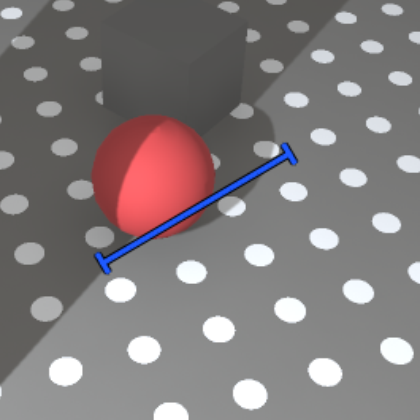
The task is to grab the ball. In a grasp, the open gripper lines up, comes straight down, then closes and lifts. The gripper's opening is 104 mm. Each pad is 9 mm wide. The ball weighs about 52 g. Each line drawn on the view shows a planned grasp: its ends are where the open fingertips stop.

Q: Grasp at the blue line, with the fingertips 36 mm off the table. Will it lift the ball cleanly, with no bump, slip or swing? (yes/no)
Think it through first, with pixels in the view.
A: Open fingertips: [102, 263] and [289, 153]
Way in: clear.
Between the pads: nothing. They close 2 mm to the side of it.
Answer: no
